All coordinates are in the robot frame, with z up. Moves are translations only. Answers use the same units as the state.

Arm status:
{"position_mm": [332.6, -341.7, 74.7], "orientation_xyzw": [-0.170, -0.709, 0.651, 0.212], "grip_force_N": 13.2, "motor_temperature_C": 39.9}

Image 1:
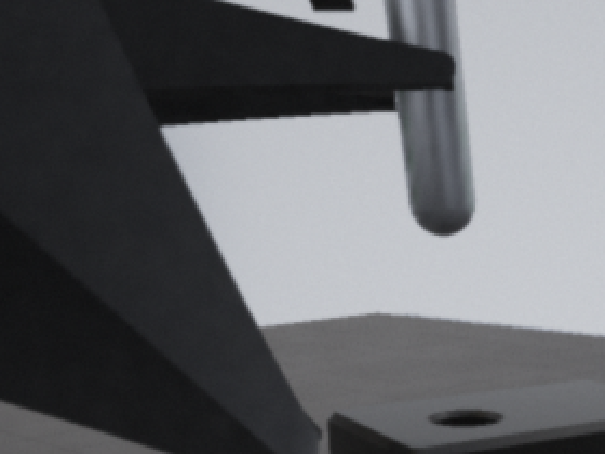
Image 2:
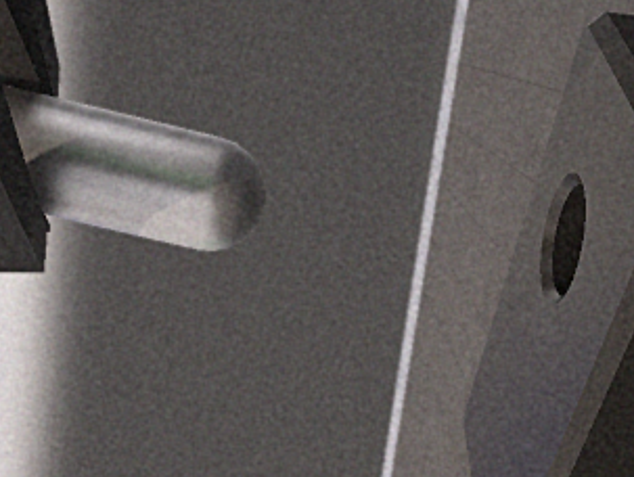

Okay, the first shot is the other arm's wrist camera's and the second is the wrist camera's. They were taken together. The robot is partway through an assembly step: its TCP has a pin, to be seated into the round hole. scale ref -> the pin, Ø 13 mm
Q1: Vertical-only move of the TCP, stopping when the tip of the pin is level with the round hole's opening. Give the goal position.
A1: [332.6, -341.7, 38.4]
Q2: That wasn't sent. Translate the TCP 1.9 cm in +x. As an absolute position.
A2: [351.6, -341.7, 74.7]
